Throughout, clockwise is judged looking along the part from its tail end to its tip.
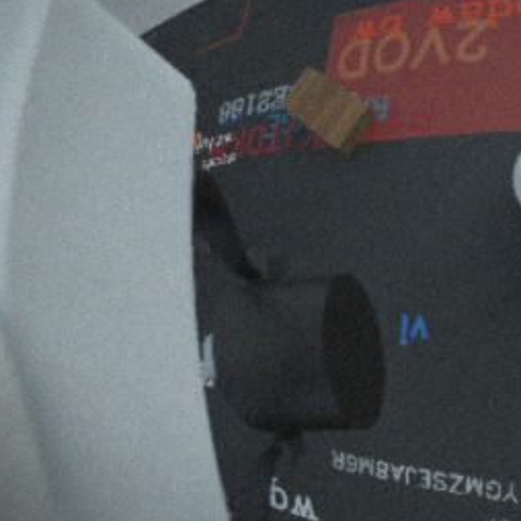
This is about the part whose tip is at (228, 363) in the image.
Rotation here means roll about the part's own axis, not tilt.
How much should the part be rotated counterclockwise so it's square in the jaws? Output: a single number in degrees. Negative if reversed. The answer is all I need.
17
